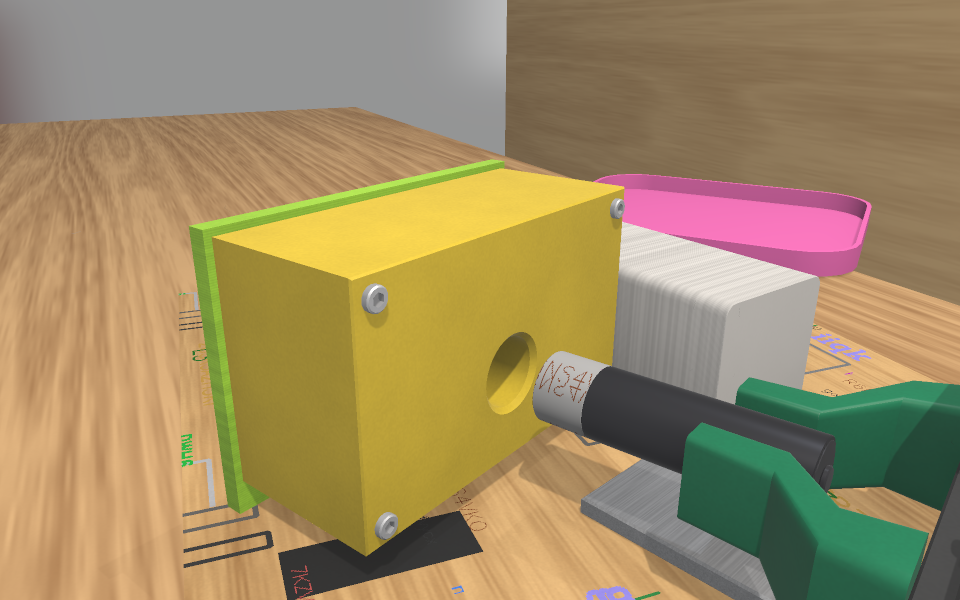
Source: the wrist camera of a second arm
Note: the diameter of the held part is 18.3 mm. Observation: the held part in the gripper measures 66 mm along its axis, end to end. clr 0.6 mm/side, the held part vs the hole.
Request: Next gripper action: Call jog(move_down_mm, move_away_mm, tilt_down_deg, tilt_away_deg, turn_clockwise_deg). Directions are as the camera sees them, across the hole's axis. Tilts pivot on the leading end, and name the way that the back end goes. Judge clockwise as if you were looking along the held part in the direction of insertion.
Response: jog(0.4, 0.2, 0, 0, 0)
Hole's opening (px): [512, 373]
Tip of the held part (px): [552, 385]
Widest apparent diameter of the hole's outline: 74 px
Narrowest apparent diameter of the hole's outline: 39 px
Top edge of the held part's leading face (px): [563, 351]
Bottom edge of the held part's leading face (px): [540, 420]
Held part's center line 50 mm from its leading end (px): [748, 453]
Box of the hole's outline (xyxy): [489, 337, 534, 409]
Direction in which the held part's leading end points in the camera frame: [-0.78, -0.22, 0.59]
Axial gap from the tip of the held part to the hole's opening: 12.4 mm
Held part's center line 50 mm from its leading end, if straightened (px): [748, 453]
